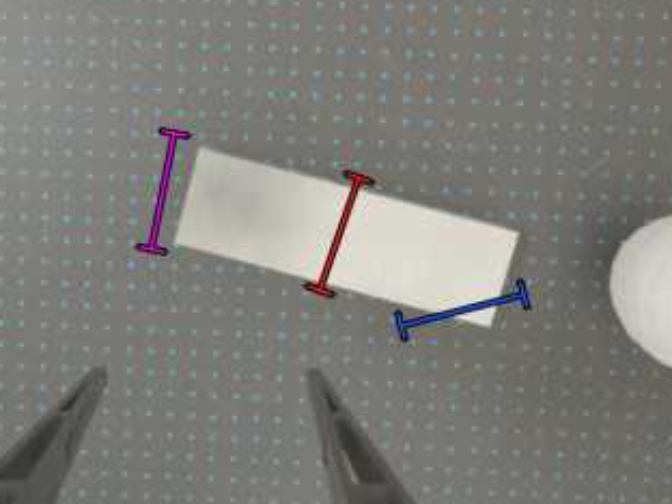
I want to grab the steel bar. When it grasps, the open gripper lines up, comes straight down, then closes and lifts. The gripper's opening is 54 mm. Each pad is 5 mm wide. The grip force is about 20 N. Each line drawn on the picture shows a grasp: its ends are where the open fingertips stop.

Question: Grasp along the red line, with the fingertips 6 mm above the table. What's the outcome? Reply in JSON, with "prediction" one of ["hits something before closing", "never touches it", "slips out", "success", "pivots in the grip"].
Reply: {"prediction": "success"}
